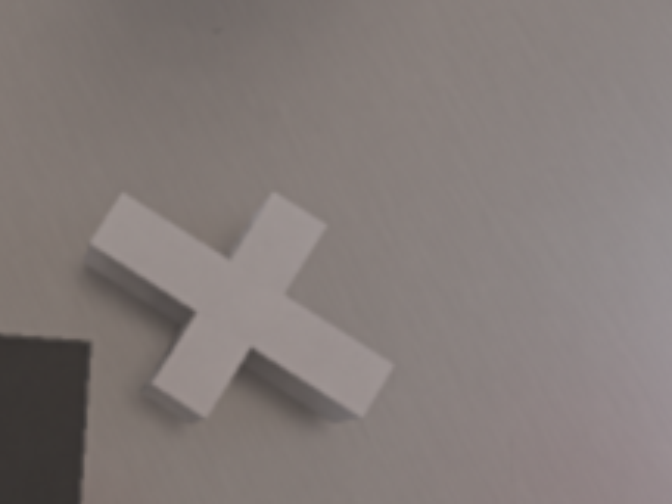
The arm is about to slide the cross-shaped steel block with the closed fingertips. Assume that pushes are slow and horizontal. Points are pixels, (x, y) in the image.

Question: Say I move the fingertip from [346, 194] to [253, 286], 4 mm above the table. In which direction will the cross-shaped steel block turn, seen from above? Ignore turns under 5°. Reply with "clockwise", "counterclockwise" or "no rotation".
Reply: no rotation
